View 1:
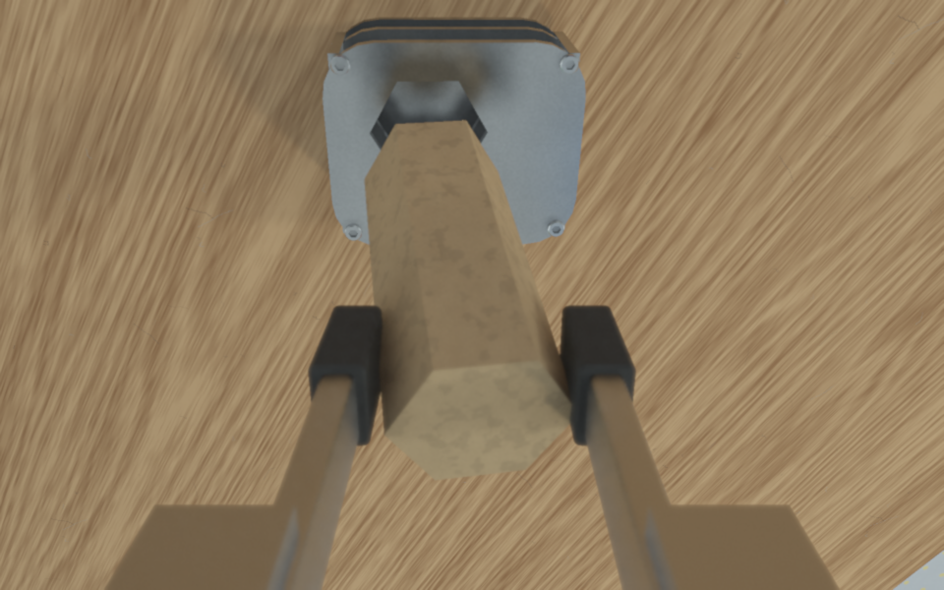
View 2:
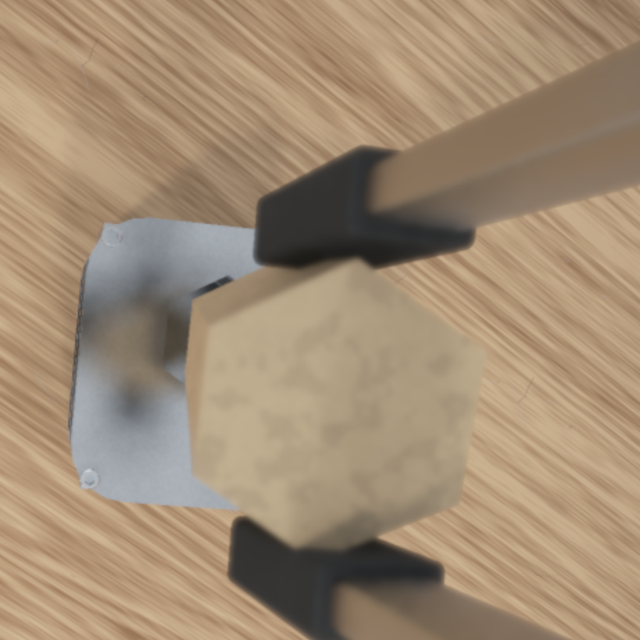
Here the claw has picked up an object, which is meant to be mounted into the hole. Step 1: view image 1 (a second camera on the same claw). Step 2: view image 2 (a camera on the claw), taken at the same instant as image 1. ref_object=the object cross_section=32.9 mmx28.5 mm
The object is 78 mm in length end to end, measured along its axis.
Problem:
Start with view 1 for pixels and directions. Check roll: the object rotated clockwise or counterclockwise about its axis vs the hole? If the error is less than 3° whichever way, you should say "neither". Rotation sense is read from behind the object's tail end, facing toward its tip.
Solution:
neither

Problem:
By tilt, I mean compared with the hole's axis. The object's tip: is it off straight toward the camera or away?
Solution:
Toward, by 10°.

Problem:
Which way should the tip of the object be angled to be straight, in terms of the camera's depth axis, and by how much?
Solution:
Away from the camera, 10°

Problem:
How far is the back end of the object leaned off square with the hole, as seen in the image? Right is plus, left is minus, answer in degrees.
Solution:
4°

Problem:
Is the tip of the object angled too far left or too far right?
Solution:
Too far left
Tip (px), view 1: (431, 175)
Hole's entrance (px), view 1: (428, 132)
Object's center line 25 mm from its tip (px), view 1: (444, 235)
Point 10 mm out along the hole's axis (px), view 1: (429, 145)
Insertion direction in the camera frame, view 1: [-0.07, -0.52, 0.85]
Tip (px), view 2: (255, 344)
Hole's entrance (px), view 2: (221, 340)
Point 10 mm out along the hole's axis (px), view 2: (231, 341)
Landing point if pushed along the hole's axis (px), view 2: (221, 341)
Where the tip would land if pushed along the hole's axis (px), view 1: (429, 132)
